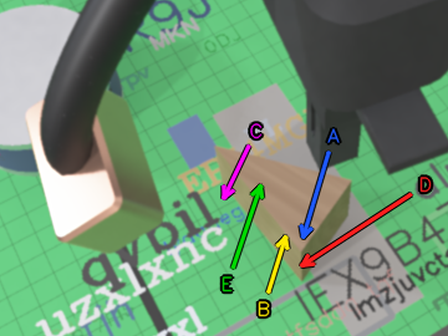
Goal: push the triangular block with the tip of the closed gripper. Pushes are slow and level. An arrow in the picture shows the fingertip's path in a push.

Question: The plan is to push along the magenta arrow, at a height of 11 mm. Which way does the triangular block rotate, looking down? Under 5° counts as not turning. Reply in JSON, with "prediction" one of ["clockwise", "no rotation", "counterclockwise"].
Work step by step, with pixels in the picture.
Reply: The push goes from (248, 146) to (224, 197).
In the picture, it goes mostly down.
The center of mass is at (289, 209). Projected to the push's height, it's at (289, 217).
The push's line passes left of the center of mass.
Pushing down, left of the center of mass, turns it counterclockwise.
Answer: {"prediction": "counterclockwise"}
